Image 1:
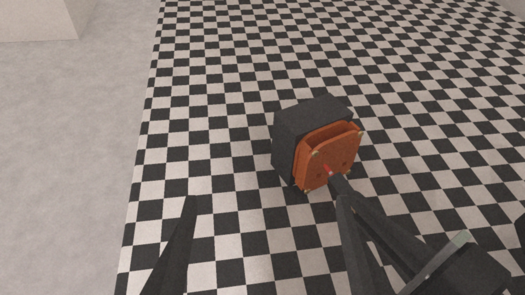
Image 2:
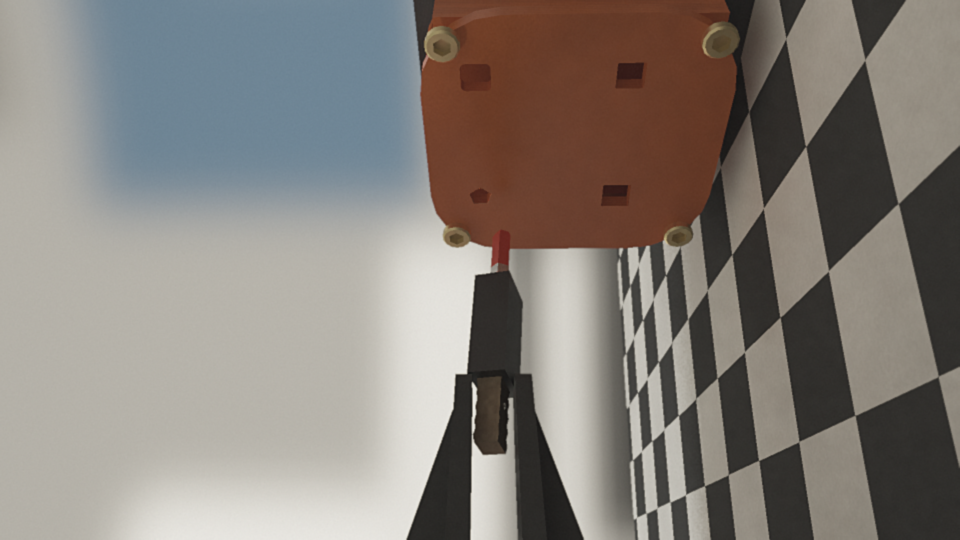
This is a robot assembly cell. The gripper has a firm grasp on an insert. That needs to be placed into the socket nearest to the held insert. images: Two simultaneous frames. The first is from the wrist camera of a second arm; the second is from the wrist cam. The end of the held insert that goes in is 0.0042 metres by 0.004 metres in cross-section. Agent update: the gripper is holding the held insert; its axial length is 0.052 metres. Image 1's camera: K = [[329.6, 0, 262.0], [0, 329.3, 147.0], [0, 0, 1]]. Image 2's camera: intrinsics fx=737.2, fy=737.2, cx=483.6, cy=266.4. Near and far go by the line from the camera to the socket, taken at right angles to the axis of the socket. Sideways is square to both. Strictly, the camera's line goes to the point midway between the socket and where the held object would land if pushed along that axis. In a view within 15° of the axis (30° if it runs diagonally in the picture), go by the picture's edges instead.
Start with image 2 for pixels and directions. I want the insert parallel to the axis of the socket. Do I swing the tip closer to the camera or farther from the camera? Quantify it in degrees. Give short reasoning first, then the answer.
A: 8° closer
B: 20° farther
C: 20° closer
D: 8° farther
Tip at (502, 233)
50 mm back along its center line: (490, 438)
If it were straight, that would be at (500, 420)
The difference has a component of 20.2 px farther from the camera
At about 2.92 px/mm, that's 20.2 / 2.92 = 6.9 mm
Its tail end leans asin(6.9 / 50) = 8° that way, so its tip points closer to the camera
So: D
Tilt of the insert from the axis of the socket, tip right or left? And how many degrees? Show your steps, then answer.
Tip at (502, 233)
50 mm back along its center line: (490, 438)
If it were straight, that would be at (500, 420)
The difference has a component of 9.5 px left
At about 5.39 px/mm, that's 9.5 / 5.39 = 1.8 mm
Its tail end leans asin(1.8 / 50) = 2° that way, so its tip points right
So: 2° right
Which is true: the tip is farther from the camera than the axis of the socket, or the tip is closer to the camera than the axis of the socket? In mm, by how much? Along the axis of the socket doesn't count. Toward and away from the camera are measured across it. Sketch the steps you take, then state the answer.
Image 2: tip at (502, 233), socket at (480, 196)
Image 1: tip at (324, 164), socket at (324, 153)
Let g be the gap along the axis, d the offset away from image 2's camera, and s the offset to the right in image 2
s ≈ 5.3 mm
In image 2 it looks 8.2 mm out along the axis: 0.64 g + 0.76 d - 0.02 s = 8.2
In image 1 it looks 7.6 mm out along the axis: 0.88 g - 0.29 d + 0.38 s = 7.6
Solving: g = 7.8 mm, d = 4.4 mm
So: 4.4 mm farther
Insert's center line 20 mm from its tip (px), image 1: (336, 181)
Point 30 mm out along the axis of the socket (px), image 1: (346, 176)
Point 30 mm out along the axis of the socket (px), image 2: (476, 291)
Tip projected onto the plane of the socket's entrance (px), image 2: (502, 211)
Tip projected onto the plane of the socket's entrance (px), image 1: (319, 159)
